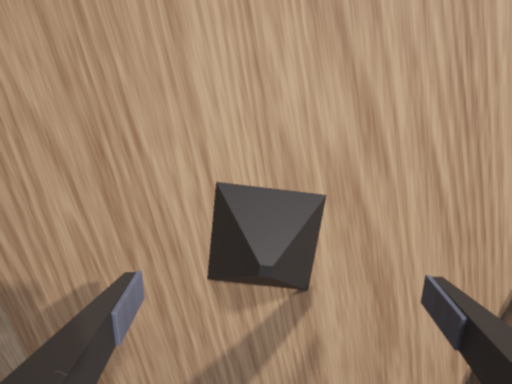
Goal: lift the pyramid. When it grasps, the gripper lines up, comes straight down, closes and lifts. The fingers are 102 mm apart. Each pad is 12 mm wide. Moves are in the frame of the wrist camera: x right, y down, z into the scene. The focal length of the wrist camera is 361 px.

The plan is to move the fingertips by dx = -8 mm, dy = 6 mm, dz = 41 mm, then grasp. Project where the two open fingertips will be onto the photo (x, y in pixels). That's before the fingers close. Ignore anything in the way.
[154, 275] and [366, 278]

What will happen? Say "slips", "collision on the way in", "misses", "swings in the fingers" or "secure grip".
slips

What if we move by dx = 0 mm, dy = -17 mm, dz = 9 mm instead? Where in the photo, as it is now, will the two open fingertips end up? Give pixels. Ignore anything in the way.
[150, 235] and [411, 238]

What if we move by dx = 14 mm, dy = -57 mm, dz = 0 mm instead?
[181, 127] and [459, 131]

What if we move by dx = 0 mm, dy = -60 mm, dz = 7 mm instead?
[149, 123] and [413, 126]

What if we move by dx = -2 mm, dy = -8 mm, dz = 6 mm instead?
[143, 259] and [409, 263]
